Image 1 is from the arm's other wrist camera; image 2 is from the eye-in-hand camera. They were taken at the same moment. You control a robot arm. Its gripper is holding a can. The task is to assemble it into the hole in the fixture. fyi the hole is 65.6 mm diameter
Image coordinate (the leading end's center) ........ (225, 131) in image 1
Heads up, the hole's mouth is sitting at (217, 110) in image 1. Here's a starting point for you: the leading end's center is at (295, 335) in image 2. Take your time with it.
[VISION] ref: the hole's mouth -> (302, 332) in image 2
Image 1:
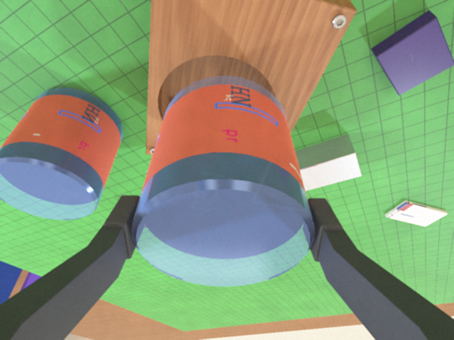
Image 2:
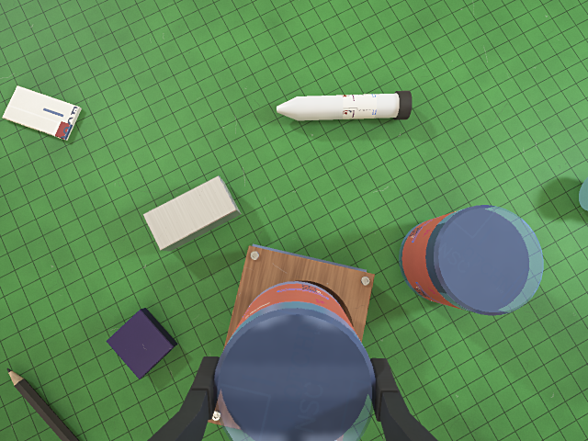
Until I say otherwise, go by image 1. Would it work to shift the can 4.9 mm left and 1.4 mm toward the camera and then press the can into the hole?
No. Swing the can's tail end 6 deg away from the camera, pivoting on its leading end. Then make that move, and guide it straight in.
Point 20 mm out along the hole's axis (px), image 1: (215, 135)
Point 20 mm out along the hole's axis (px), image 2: (303, 339)
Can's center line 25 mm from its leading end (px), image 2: (294, 350)
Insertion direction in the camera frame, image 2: [-0.01, 0.13, 0.99]
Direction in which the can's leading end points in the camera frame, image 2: [0.01, 0.02, 1.00]
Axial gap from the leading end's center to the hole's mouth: 15.6 mm
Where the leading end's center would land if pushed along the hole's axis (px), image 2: (294, 330)
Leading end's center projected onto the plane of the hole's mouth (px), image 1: (225, 113)
